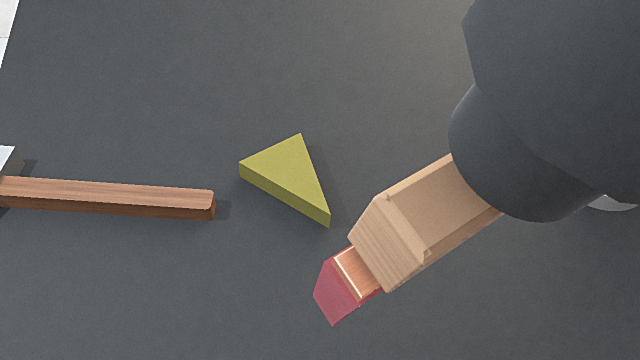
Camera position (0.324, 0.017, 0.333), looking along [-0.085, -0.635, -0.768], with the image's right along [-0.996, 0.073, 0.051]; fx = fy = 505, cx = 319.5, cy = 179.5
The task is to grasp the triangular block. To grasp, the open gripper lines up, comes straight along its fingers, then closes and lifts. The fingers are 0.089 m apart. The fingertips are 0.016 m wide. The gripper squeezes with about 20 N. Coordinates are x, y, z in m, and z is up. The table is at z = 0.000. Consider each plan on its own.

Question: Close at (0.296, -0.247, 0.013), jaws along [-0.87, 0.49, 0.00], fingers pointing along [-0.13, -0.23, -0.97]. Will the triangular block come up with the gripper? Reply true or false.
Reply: false

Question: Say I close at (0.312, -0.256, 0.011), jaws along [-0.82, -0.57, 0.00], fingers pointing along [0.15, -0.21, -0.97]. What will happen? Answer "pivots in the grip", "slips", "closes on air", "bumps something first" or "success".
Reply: success

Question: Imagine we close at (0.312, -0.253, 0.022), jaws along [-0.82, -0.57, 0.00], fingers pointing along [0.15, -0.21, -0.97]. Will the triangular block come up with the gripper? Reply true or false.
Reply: false

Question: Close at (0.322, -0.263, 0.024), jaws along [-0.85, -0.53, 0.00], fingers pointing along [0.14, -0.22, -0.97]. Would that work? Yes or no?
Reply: No

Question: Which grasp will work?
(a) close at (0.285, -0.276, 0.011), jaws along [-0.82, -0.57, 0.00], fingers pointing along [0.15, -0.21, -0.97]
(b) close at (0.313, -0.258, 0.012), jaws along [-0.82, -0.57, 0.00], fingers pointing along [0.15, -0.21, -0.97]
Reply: (b)

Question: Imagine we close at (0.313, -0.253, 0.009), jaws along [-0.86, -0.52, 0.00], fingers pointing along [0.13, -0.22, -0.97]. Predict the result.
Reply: It's held firmly, and lifts cleanly.

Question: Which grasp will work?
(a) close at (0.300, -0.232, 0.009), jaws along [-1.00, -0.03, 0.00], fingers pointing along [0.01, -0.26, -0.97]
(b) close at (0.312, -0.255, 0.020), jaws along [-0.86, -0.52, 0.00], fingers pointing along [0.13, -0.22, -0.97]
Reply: (a)

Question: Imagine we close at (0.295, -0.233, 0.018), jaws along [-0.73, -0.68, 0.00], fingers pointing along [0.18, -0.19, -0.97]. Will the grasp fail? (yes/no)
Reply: yes
